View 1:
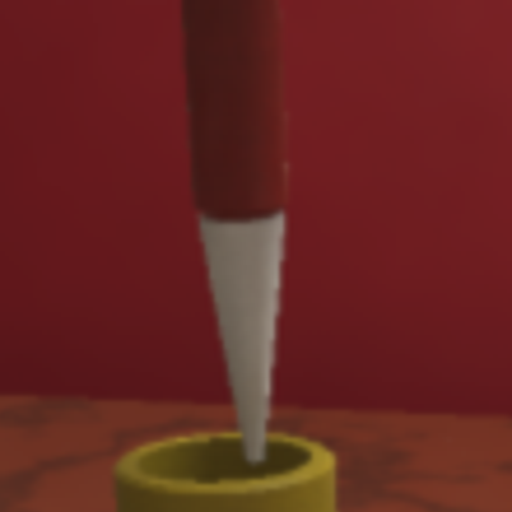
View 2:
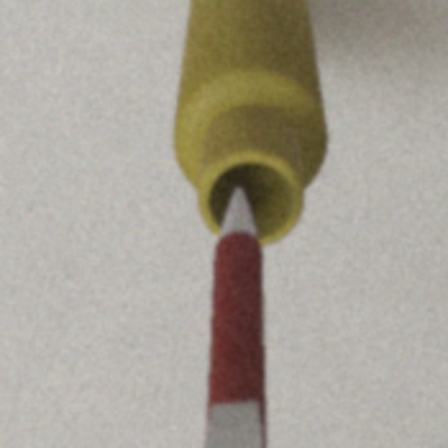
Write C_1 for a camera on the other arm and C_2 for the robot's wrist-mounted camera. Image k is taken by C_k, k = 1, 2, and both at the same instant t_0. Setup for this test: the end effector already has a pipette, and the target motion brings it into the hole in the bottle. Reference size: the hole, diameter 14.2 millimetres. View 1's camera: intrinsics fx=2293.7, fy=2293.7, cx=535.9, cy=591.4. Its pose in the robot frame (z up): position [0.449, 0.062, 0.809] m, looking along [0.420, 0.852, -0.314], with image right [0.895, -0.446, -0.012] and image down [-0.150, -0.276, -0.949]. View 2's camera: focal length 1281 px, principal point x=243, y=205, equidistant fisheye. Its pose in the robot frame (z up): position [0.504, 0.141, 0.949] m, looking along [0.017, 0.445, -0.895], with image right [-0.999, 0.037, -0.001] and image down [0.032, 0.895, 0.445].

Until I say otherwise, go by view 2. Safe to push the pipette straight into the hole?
Yes. It's lined up and straight, so slide it straight in.
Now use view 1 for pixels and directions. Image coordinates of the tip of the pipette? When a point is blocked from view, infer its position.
x=254, y=459
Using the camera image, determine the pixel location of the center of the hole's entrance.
x=224, y=459
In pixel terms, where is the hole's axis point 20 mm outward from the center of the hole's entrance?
x=210, y=210
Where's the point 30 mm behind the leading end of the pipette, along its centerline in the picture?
x=234, y=77
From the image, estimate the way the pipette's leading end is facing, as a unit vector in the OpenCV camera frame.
[0.01, 0.95, 0.31]
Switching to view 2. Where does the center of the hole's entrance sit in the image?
x=251, y=201
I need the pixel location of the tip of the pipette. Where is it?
x=239, y=191
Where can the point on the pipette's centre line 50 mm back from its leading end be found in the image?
x=237, y=364
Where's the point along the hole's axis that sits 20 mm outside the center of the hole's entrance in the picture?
x=251, y=261
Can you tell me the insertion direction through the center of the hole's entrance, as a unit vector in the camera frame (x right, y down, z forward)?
[0.00, -0.45, 0.90]
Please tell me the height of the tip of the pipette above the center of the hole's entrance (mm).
0 mm
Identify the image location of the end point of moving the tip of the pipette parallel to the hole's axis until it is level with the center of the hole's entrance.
x=239, y=191
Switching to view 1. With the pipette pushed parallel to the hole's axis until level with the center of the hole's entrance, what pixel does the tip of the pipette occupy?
x=254, y=461
